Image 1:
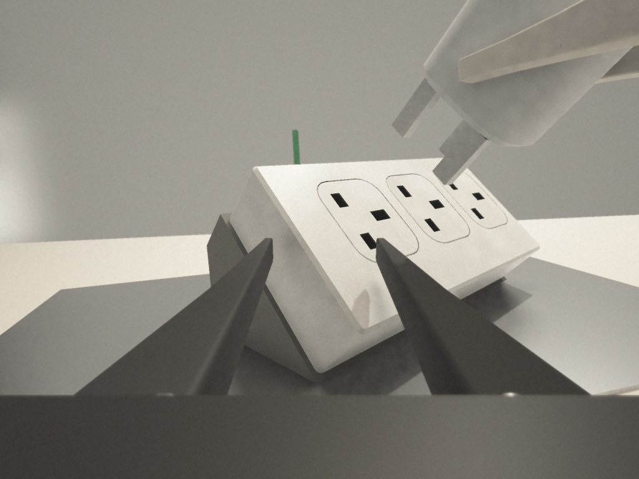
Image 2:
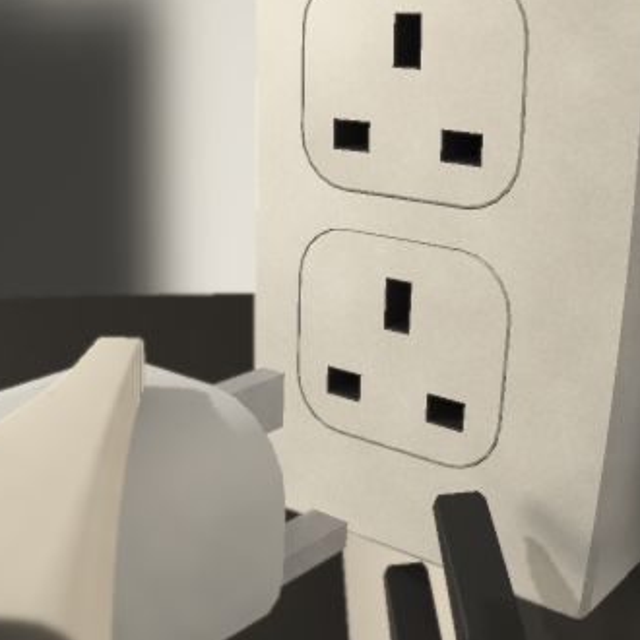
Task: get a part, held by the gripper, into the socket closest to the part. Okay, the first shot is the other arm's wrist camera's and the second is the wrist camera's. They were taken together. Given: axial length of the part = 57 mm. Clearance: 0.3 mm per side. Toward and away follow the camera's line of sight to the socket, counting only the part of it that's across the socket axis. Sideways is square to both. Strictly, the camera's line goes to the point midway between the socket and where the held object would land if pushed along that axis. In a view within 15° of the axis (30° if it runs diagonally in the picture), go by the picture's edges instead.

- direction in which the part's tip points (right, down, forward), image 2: [0.66, -0.29, 0.69]
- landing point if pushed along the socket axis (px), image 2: (425, 377)
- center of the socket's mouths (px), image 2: (395, 347)
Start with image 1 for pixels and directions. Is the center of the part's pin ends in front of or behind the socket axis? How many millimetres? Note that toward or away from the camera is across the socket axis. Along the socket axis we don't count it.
in front, 6.3 mm
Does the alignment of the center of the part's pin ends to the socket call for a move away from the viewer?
yes
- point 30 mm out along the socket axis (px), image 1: (412, 164)
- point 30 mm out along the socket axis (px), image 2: (287, 389)
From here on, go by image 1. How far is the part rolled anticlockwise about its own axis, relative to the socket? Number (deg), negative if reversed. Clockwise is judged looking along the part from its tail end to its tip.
-1
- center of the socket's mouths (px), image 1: (369, 217)
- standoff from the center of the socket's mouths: 40.7 mm
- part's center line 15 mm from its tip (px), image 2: (202, 476)
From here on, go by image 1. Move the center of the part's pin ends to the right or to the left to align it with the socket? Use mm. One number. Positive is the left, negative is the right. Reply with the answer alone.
+4.3
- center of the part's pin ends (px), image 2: (274, 444)
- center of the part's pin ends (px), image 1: (435, 154)
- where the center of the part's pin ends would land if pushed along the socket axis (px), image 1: (371, 230)
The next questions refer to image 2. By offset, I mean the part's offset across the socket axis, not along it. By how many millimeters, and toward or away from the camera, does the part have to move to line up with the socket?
3.4 mm away from the camera.
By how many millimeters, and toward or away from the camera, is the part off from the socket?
3.4 mm toward the camera.
